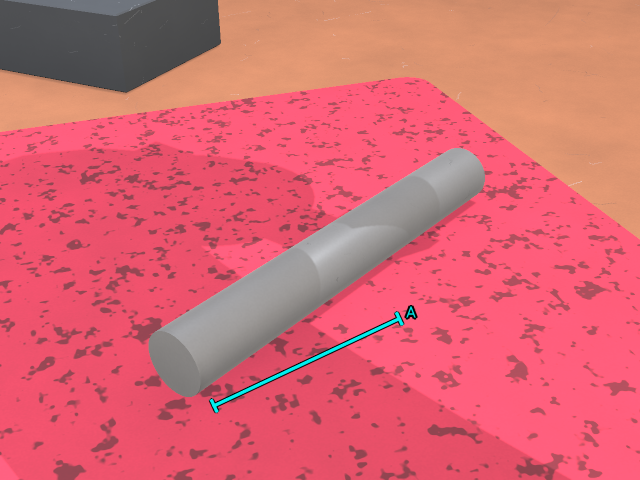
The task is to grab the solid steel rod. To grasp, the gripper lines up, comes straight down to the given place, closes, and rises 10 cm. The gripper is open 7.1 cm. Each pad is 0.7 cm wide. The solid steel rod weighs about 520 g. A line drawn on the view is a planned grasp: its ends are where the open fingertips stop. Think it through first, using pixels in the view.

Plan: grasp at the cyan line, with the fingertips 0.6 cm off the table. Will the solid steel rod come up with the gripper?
Open fingertips: (214, 405) and (399, 318)
Way in: clear.
Between the pads: nothing. They close 0.4 cm to the side of it.
Answer: No.
